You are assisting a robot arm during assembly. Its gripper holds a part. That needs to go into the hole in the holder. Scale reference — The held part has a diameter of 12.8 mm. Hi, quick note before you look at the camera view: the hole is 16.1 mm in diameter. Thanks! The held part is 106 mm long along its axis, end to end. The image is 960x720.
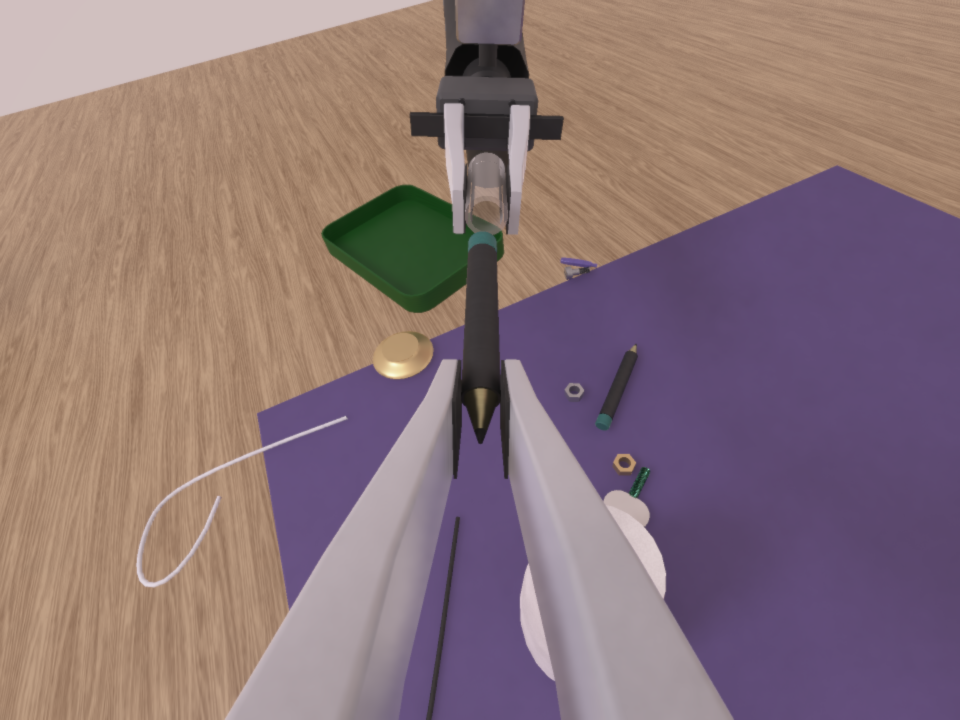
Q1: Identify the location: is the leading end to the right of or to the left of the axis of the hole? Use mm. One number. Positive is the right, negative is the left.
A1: -2
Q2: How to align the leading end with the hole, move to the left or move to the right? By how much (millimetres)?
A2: right, 2 mm
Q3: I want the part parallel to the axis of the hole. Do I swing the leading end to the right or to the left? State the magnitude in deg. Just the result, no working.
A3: right, 0.1°
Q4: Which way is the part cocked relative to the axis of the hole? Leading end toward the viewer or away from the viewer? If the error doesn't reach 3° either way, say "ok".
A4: ok
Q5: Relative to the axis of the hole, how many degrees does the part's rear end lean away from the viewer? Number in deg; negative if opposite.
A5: 1.3
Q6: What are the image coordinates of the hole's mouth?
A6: (486, 216)
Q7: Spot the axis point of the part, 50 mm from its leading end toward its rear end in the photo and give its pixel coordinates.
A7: (481, 315)
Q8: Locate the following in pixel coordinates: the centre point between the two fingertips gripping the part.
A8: (481, 392)
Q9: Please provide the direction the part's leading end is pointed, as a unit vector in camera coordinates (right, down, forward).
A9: [0.01, -0.73, 0.68]
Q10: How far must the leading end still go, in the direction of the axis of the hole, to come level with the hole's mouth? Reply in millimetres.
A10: 22 mm
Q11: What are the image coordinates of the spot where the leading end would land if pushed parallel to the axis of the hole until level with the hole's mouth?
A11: (482, 218)
